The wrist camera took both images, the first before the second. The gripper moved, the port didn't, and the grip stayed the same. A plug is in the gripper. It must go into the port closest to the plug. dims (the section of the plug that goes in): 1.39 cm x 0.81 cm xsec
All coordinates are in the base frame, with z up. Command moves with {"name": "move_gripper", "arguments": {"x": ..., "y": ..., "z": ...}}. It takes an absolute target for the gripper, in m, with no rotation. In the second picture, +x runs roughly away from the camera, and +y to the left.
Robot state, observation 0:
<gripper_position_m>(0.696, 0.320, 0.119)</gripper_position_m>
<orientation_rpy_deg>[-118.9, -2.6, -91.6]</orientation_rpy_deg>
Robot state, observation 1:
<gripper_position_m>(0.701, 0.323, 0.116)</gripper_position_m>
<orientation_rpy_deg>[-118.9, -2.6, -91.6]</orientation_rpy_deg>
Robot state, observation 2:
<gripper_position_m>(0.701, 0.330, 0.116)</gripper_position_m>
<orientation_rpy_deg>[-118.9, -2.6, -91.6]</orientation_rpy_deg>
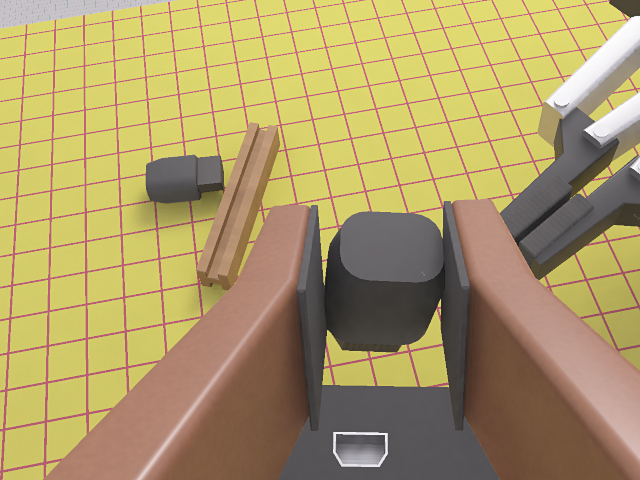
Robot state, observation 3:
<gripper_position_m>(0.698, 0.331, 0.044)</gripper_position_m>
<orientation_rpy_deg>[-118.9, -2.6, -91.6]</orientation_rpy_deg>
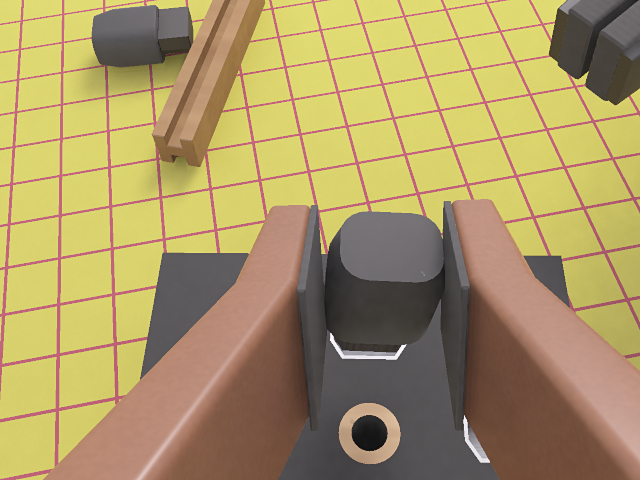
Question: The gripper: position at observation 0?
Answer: (0.696, 0.320, 0.119)
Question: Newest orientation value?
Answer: [-118.9, -2.6, -91.6]
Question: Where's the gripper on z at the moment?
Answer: 0.044 m
